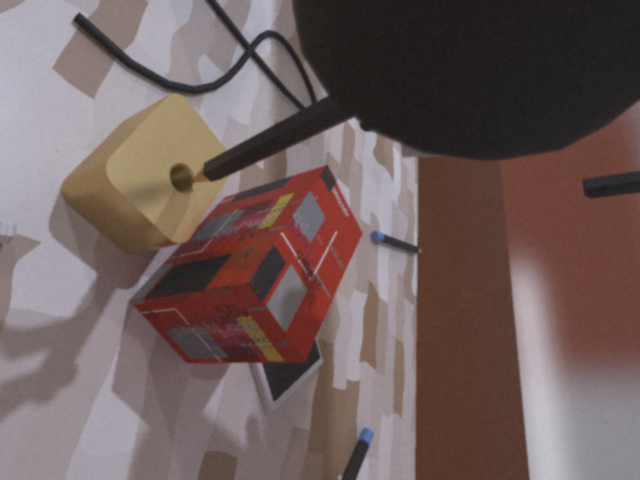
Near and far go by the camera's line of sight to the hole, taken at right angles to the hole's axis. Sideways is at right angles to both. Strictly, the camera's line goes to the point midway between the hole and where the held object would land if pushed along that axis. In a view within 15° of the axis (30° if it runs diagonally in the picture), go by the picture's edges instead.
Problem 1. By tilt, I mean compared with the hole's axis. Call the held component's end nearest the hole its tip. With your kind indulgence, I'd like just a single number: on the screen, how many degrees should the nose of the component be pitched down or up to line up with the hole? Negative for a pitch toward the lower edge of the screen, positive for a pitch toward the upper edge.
+3.7°
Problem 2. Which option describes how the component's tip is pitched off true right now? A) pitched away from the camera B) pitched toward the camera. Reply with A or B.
A
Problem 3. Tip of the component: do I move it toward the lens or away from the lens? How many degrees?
Toward the lens, 10.6°
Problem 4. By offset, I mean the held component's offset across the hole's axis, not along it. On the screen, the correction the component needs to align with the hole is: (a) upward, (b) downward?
(a) upward
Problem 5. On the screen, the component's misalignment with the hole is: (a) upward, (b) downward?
(b) downward
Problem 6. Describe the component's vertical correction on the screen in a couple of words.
Move it up
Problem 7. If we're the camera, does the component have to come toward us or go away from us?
toward us
